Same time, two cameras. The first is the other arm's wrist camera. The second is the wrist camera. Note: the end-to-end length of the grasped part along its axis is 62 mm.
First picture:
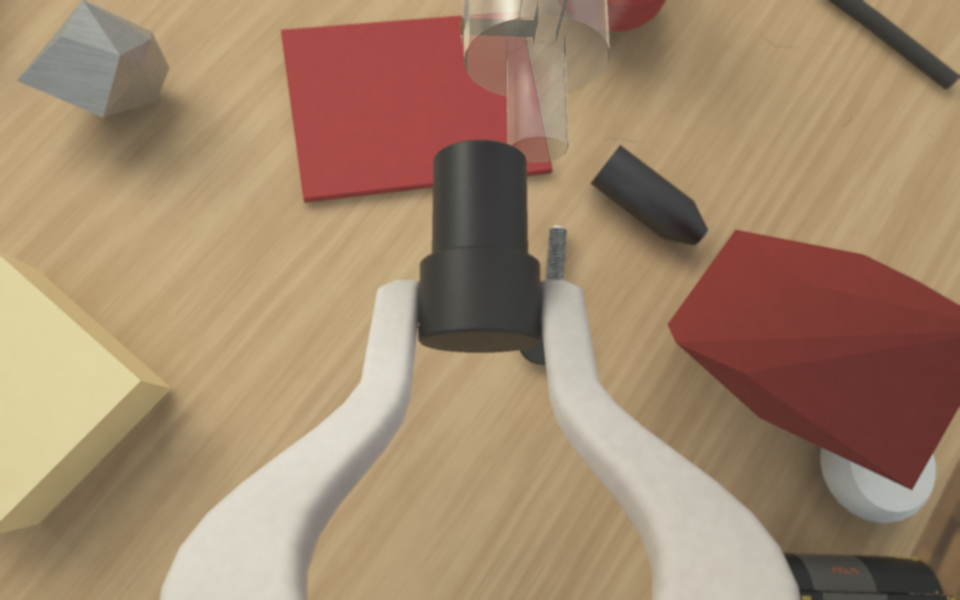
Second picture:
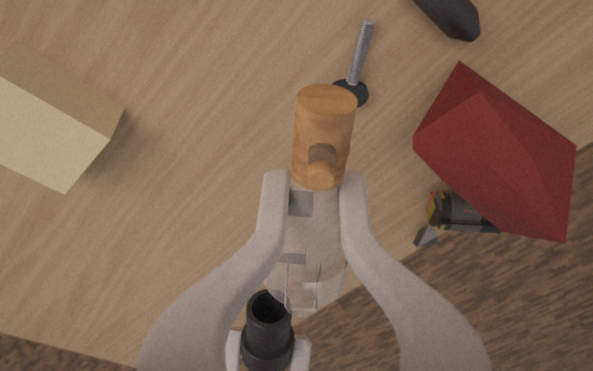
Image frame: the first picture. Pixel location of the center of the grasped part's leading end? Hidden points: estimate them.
[538, 150]
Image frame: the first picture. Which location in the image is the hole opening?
[480, 159]
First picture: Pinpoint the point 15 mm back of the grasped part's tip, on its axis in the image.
[536, 52]
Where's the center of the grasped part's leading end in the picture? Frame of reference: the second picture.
[299, 303]
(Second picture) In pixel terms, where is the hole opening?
[269, 307]
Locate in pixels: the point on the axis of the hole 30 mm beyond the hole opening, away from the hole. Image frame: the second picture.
[273, 232]
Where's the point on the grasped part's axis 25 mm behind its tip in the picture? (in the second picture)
[307, 242]
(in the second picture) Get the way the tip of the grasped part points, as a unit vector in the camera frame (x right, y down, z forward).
[-0.07, 0.74, 0.67]
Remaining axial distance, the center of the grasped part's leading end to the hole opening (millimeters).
1.9 mm
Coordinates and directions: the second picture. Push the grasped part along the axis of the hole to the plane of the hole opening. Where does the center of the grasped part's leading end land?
[298, 307]
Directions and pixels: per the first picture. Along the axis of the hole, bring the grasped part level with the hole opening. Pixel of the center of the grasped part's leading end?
[538, 163]
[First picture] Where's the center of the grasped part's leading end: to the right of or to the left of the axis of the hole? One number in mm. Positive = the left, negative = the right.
-7.8
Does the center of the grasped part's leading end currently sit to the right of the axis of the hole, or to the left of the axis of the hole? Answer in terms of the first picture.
Right
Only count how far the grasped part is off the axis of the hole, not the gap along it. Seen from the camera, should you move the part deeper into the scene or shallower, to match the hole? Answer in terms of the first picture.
Shallower
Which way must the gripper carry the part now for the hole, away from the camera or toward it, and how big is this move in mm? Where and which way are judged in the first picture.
Toward the camera, 1.4 mm.
